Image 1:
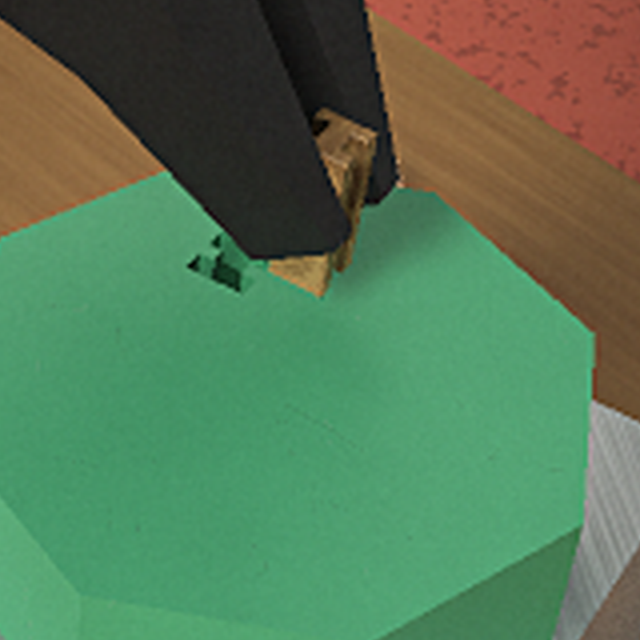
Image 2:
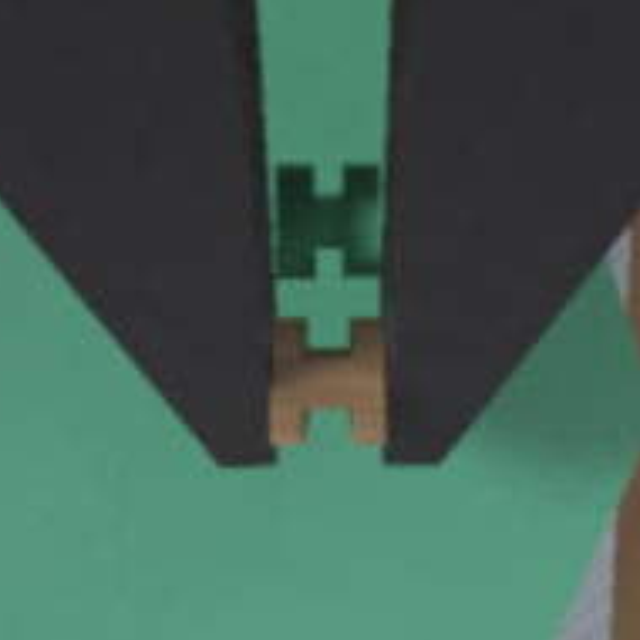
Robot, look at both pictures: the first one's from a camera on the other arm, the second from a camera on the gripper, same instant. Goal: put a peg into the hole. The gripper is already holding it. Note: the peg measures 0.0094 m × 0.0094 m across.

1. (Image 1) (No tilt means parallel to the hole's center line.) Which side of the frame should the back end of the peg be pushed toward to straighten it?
Left
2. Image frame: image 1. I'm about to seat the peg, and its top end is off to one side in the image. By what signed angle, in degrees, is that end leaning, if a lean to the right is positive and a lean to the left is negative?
2.6°
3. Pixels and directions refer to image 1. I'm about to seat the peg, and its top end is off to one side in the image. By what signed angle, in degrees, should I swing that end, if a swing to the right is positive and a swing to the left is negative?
-2.6°
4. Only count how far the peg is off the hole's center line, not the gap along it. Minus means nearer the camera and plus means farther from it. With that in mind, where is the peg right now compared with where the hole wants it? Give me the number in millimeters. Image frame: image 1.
-7 mm
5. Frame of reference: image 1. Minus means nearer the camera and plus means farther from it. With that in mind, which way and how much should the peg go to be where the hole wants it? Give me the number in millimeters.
+7 mm
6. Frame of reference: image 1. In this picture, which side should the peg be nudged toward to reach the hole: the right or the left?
It should be nudged toward the left.
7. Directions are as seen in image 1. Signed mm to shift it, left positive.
12 mm
